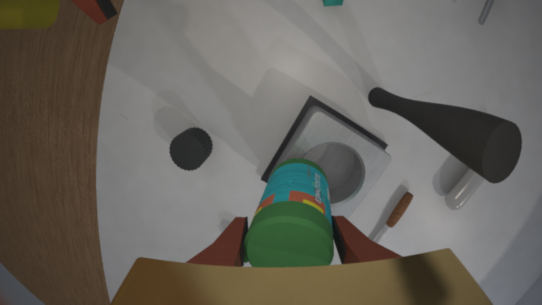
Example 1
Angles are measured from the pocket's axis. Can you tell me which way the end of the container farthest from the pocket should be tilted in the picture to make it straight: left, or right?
Right
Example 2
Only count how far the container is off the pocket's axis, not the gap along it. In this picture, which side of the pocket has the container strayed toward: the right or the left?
It has strayed toward the left.
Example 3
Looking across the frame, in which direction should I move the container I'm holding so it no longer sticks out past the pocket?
To the right.
